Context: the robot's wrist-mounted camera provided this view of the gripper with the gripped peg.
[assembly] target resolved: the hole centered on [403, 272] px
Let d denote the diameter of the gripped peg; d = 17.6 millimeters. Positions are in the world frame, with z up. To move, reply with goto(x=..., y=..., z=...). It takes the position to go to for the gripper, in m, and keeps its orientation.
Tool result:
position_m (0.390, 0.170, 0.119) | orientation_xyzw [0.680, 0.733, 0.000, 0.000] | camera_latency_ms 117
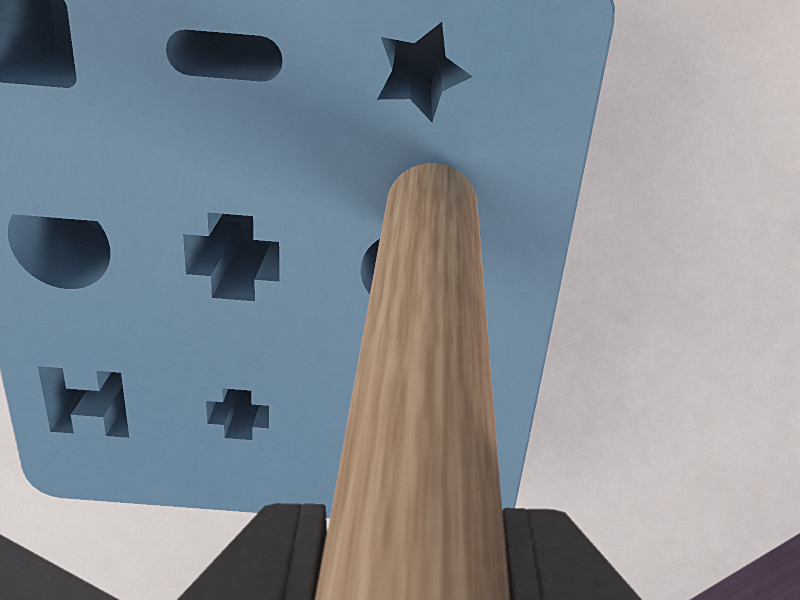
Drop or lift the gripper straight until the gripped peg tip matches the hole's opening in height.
goto(x=0.390, y=0.170, z=0.119)

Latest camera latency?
117 ms

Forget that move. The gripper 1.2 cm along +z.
goto(x=0.390, y=0.170, z=0.131)
